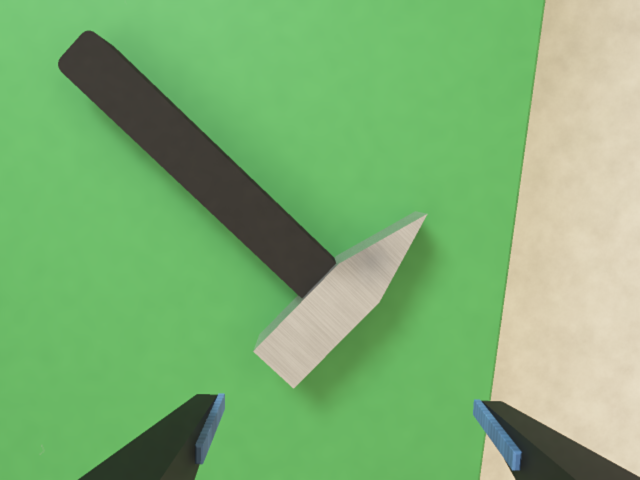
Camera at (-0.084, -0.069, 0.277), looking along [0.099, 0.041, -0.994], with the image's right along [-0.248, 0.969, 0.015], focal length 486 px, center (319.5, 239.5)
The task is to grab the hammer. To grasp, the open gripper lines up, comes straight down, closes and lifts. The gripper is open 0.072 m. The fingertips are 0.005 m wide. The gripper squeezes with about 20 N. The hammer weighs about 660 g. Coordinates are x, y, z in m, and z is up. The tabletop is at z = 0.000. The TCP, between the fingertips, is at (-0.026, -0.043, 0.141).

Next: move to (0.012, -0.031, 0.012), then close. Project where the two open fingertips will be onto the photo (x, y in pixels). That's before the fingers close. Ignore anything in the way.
(271, 370) and (399, 373)

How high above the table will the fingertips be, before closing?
0.012 m

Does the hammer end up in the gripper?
No.

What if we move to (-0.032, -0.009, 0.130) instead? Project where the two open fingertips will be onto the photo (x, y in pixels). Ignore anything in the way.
(342, 395) and (569, 400)

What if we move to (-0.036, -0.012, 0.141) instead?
(337, 393) and (583, 398)
